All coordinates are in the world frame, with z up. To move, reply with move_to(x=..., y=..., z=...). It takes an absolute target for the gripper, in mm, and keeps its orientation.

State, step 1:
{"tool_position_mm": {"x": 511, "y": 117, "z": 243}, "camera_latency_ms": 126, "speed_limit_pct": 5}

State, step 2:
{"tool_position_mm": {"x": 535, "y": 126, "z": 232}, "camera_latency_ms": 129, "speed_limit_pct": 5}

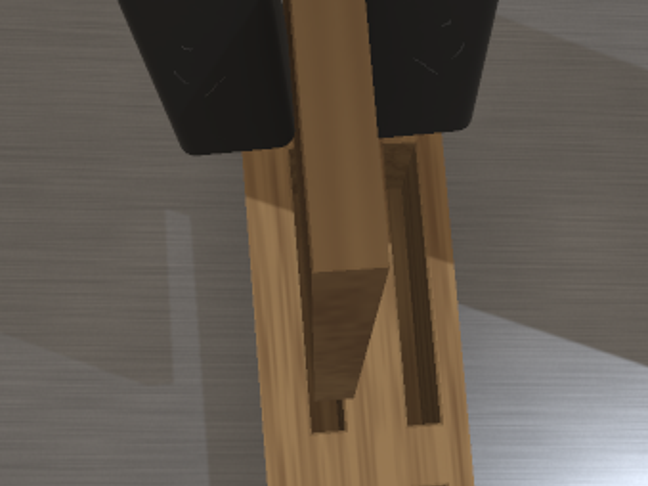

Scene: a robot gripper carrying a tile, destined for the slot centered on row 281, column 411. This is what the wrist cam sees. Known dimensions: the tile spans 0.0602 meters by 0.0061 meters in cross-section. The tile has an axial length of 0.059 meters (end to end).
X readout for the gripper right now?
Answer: 535
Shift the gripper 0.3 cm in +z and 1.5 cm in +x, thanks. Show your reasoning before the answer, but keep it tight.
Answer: Now at {"x": 535, "y": 126, "z": 232}
Move by {"x": 15, "y": 0, "z": 3}
x: 535 + 15 = 550
y: 126 + 0 = 126
z: 232 + 3 = 235
Answer: move_to(x=550, y=126, z=235)
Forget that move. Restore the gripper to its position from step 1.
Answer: move_to(x=511, y=117, z=243)
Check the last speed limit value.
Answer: 5%
